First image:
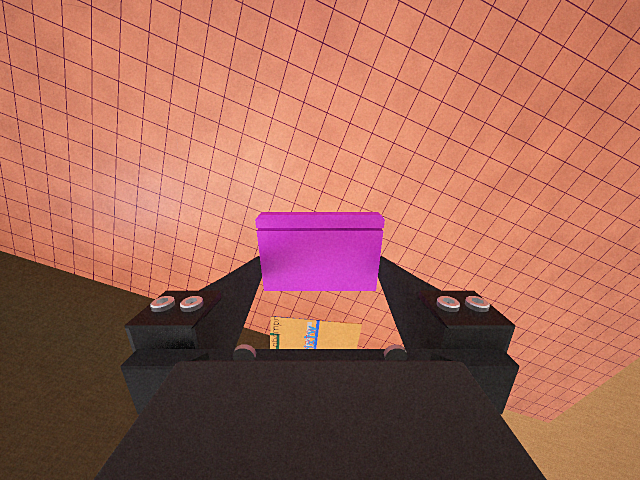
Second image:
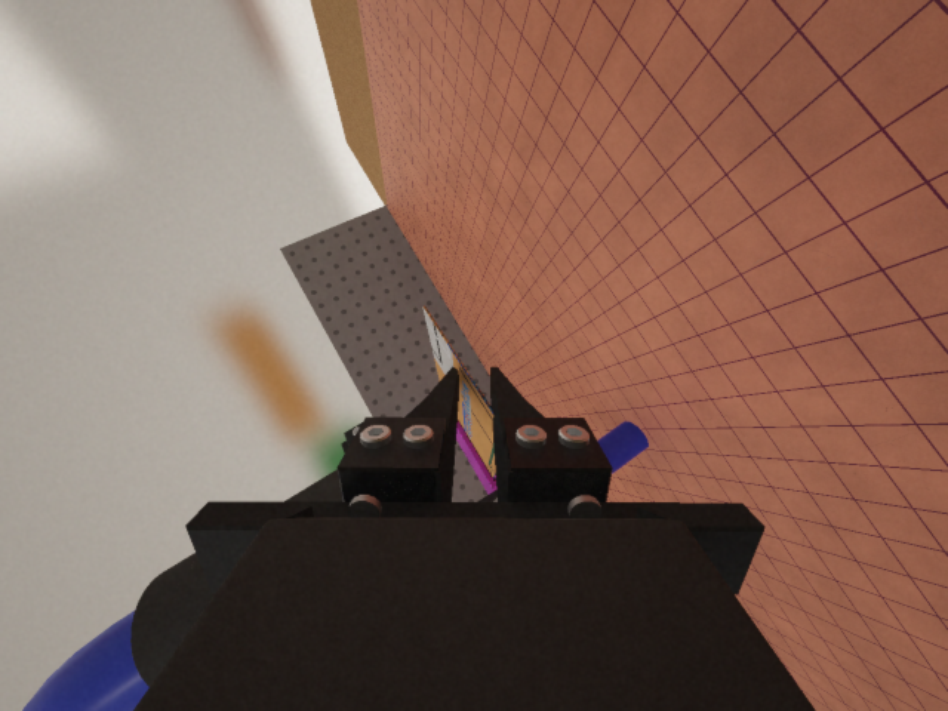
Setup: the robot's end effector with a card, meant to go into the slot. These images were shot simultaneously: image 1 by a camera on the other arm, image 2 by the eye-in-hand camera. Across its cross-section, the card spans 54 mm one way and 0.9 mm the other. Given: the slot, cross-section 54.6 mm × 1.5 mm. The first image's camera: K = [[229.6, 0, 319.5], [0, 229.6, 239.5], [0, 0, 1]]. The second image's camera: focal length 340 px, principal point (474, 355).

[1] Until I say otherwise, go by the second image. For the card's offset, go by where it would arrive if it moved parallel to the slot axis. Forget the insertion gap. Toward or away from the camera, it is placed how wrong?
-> Too much toward the camera

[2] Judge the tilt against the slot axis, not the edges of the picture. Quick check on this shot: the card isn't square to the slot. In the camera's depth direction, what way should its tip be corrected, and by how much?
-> Toward the camera, 5.6°

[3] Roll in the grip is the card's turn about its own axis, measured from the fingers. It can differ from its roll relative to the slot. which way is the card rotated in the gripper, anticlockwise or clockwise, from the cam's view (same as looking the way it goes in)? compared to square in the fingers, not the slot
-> anticlockwise

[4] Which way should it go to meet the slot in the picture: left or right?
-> Right

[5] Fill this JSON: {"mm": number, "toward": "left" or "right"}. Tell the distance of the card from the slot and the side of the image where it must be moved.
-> {"mm": 1.8, "toward": "right"}
